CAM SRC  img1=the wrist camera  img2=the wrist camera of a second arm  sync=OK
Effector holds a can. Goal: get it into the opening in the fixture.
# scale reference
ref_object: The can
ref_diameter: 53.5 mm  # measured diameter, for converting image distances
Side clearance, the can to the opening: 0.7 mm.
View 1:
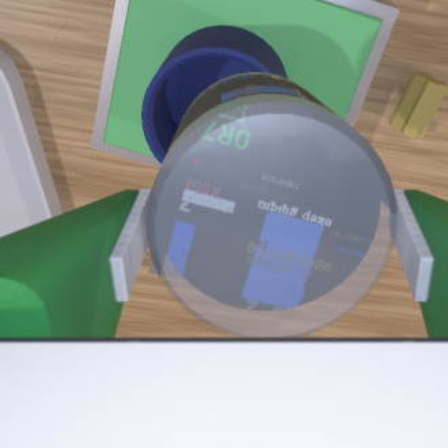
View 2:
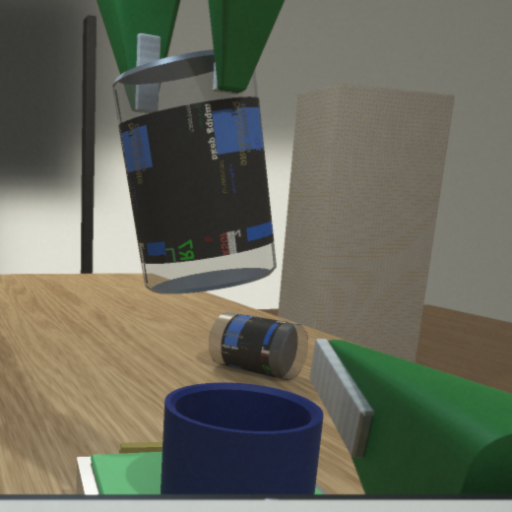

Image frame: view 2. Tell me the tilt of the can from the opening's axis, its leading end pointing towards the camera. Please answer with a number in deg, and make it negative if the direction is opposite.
-3
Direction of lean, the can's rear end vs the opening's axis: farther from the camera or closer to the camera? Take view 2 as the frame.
closer
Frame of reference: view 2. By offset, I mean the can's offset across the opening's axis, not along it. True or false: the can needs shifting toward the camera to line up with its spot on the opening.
True
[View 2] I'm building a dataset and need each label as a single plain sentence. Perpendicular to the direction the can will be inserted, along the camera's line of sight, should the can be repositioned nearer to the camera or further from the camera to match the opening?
It should be repositioned nearer to the camera.
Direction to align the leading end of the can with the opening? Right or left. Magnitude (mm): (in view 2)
right, 16 mm
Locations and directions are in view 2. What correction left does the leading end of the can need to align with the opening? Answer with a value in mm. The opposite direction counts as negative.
-16
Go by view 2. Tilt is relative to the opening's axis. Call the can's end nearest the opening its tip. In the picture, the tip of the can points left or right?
right
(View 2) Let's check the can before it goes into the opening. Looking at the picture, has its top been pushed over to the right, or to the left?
Left
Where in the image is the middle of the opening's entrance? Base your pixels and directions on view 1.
[216, 123]
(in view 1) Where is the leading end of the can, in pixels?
[255, 151]
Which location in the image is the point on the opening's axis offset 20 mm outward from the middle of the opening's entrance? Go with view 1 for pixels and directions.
[212, 140]
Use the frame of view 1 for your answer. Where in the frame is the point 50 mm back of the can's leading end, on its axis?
[264, 191]
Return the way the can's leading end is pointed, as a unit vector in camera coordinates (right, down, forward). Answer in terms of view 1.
[-0.08, -0.29, 0.95]
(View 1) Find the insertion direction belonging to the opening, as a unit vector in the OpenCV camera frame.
[0.00, -0.46, 0.89]
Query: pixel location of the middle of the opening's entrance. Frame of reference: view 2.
[242, 404]
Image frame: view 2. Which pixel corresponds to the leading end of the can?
[210, 280]
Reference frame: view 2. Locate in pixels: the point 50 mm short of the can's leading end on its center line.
[193, 153]
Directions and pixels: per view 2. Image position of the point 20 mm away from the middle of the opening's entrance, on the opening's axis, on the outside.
[246, 357]
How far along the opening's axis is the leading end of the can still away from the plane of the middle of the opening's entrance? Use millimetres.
49 mm
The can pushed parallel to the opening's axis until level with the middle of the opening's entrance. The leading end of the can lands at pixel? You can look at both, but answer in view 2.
[203, 394]
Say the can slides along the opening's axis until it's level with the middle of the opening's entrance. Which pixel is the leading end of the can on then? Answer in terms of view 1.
[258, 106]
